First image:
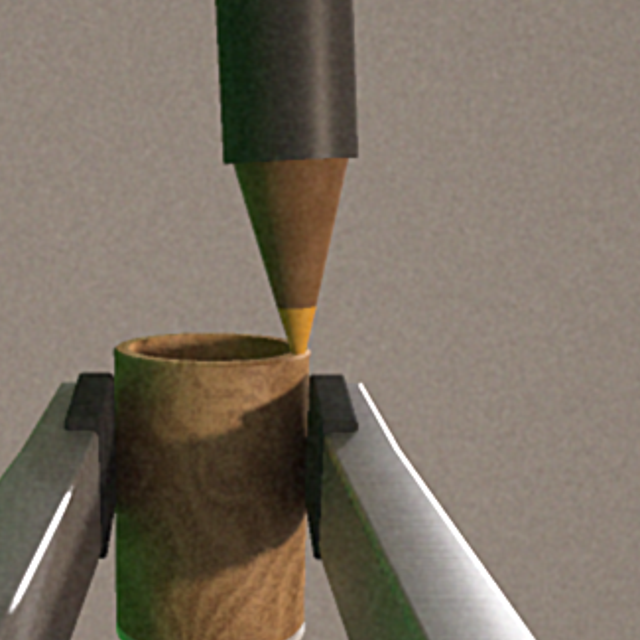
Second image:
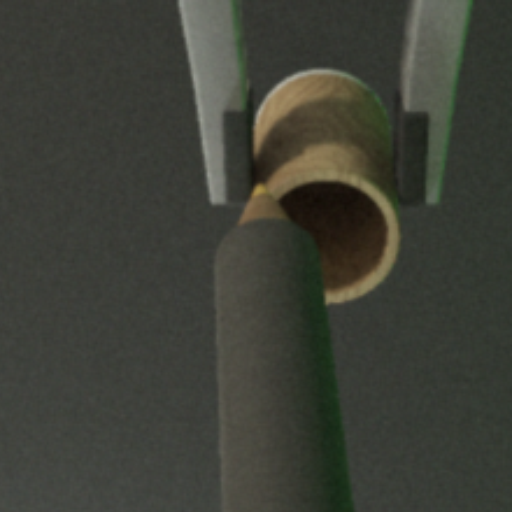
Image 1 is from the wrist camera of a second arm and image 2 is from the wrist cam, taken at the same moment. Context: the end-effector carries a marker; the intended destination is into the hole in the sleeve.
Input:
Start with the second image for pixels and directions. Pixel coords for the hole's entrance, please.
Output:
(325, 239)
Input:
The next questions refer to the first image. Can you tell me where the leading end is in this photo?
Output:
(298, 354)
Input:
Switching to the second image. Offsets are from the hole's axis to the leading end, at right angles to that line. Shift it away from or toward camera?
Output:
Away
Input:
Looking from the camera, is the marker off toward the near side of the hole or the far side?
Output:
Near side
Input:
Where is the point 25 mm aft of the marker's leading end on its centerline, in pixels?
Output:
(268, 268)
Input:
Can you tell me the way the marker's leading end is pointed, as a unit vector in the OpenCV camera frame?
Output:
[-0.09, -0.71, 0.70]
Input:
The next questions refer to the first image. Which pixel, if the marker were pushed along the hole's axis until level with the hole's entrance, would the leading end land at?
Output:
(298, 360)
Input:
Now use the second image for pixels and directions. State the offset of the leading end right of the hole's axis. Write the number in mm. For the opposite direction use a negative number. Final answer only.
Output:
-11
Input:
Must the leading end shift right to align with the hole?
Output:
yes
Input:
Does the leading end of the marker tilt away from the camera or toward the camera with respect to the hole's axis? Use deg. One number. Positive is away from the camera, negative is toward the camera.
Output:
-0.8
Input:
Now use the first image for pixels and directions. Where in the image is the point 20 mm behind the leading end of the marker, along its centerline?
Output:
(291, 194)
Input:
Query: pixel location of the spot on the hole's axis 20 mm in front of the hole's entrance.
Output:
(212, 197)
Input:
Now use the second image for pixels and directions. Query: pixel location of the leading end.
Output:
(261, 189)
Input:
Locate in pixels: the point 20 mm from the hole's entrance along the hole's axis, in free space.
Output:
(327, 301)
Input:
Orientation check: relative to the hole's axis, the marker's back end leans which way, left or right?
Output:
right
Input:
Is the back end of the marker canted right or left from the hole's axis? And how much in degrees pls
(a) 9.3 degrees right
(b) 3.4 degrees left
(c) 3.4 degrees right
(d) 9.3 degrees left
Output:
c
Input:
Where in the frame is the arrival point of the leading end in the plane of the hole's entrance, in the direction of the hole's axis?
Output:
(261, 186)
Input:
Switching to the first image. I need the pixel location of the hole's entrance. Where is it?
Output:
(211, 346)
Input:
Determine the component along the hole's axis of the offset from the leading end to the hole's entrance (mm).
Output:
1
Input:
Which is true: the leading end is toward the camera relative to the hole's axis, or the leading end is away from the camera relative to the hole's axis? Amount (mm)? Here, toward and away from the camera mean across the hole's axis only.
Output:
10 mm toward
